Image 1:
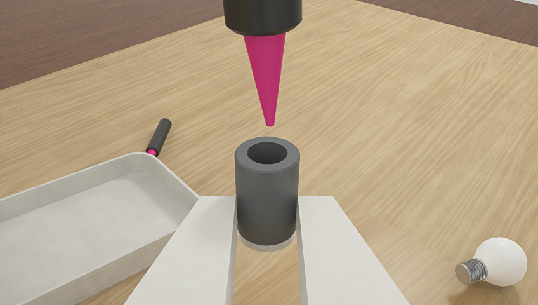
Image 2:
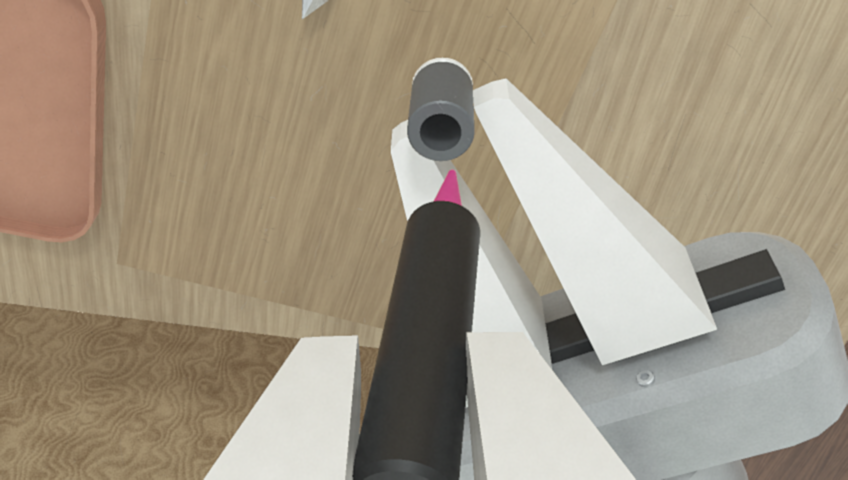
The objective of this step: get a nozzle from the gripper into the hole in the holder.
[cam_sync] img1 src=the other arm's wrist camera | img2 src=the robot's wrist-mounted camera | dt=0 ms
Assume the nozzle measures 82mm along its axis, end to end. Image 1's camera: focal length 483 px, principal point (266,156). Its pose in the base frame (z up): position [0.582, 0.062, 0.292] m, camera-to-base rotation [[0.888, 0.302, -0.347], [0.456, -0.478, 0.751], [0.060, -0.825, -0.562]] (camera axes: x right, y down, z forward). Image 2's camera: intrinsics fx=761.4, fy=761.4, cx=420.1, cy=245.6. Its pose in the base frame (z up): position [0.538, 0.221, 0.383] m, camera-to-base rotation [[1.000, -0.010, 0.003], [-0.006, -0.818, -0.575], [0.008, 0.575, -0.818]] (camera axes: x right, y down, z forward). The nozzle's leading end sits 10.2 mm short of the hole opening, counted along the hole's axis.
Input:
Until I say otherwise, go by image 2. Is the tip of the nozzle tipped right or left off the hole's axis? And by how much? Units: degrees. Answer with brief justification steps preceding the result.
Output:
Tip at (452,173)
50 mm back along its center line: (427,332)
If it were straight, that would be at (449,333)
The difference has a component of 22.4 px left
At about 6.23 px/mm, that's 22.4 / 6.23 = 3.6 mm
Its tail end leans asin(3.6 / 50) = 4° that way, so its tip points right
Answer: Right, 4°
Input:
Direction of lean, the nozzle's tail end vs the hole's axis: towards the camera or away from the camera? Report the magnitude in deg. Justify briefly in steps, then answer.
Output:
Tip at (452,173)
50 mm back along its center line: (427,332)
If it were straight, that would be at (449,333)
The difference has a component of 0.9 px away from the camera
At about 4.6 px/mm, that's 0.9 / 4.6 = 0.2 mm
Its tail end leans asin(0.2 / 50) = 0° that way
Answer: 0°
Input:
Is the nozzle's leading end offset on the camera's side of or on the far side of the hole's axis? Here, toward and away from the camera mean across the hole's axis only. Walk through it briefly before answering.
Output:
Image 2: tip at (452,173), hole at (440,132)
Image 1: tip at (270,124), hole at (267,152)
Let g be the gap along the axis, d the offset away from image 2's camera, and s the offset to the right in image 2
s ≈ 2.8 mm
In image 2 it looks 8.4 mm out along the axis: 0.47 g + 0.88 d - 0.02 s = 8.4
In image 1 it looks 5.8 mm out along the axis: 0.83 g - 0.49 d - 0.25 s = 5.8
Solving: g = 10.3 mm, d = 4.1 mm
Answer: Far side
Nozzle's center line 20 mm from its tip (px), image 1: (264,30)
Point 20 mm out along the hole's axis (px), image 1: (268,71)
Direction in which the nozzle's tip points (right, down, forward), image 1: [0.06, 0.84, 0.53]
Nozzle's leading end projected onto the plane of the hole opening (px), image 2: (452,149)
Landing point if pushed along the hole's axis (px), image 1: (269,165)
